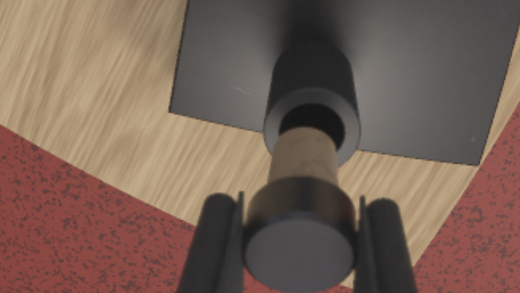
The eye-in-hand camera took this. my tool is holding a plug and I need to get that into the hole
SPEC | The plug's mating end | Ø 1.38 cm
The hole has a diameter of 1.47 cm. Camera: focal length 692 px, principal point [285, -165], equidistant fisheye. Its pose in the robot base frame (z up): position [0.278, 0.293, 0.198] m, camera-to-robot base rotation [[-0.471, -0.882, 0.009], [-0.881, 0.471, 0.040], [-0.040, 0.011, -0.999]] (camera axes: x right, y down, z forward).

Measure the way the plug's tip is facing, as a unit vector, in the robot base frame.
[0.10, -0.06, -0.99]
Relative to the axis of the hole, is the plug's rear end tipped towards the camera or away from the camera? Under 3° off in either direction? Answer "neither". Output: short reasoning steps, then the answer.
If it were straight, the plug would be seen about 27° from end-on
It's seen about 34° from end-on
Its rear end leans 34 - 27 = 7° away from the camera, so its tip points towards the camera
=> Away
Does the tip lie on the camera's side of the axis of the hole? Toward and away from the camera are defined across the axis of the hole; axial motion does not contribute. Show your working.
Tip at [304, 153], hole at [311, 133]
Gap along the axis ≈ 11.7 mm
Pushed straight in, it lands at [305, 129]
Its miss has a component of 3.2 px towards the camera
Scale that way ≈ 4.03 px/mm
Offset = 3.2 / 4.03 = 0.8 mm
=> Yes
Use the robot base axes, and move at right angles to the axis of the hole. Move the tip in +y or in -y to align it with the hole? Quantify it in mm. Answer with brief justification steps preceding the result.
Move right ≈ 1.5 mm, along [-0.48, -0.88, 0.00]
Move away from the camera ≈ 0.8 mm, along [-0.88, 0.48, 0.00]
y: 1.5 × -0.88 + 0.8 × 0.48 = -0.9 mm
=> -y, 0.9 mm
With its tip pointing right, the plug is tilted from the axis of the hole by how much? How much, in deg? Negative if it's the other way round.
0
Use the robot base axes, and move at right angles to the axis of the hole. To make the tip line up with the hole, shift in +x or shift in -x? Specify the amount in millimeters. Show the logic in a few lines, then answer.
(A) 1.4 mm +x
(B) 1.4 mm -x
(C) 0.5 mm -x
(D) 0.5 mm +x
Move right ≈ 1.5 mm, along [-0.48, -0.88, 0.00]
Move away from the camera ≈ 0.8 mm, along [-0.88, 0.48, 0.00]
x: 1.5 × -0.48 + 0.8 × -0.88 = -1.4 mm
=> B
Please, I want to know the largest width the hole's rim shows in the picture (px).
67 px
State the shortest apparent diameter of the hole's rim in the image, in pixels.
58 px
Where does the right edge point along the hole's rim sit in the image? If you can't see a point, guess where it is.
[345, 133]
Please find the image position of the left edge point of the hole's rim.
[278, 132]
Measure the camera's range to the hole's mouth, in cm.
15.6 cm
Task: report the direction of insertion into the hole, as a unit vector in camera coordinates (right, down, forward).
[0.04, -0.01, 1.00]
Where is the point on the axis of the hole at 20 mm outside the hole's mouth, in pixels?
[311, 176]
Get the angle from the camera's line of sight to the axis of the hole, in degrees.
25°
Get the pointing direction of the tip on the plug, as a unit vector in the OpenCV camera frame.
[0.05, -0.13, 0.99]
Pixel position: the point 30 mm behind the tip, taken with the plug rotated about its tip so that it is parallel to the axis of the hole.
[301, 232]
